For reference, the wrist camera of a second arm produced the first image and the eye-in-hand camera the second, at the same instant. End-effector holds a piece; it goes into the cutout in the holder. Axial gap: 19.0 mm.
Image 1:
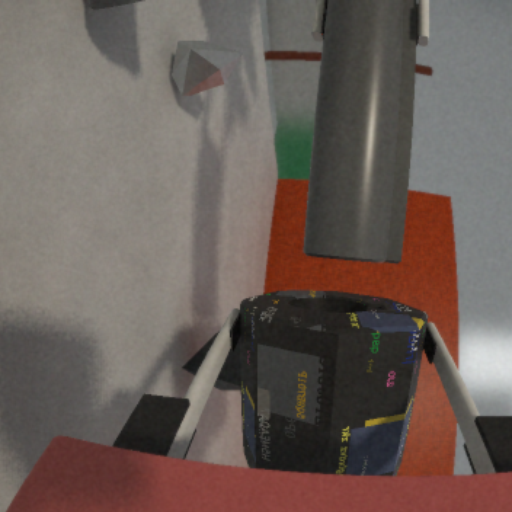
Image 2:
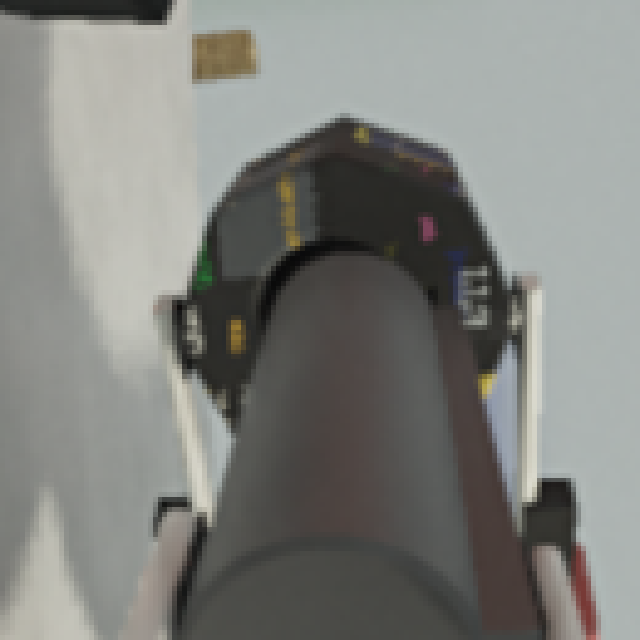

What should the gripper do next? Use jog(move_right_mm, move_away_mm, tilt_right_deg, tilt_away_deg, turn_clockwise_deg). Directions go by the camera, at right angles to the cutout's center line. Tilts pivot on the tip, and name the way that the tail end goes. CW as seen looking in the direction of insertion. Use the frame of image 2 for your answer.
jog(-4.6, 2.1, 0, 0, 0)
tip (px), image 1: (344, 258)
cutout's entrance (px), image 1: (329, 302)
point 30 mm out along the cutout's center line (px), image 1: (334, 230)
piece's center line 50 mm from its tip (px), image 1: (354, 141)
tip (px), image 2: (352, 330)
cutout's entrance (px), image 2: (333, 312)
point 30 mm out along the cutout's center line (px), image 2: (326, 353)
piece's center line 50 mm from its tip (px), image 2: (347, 413)
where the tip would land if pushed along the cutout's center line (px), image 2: (354, 306)
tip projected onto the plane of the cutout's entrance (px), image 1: (341, 303)
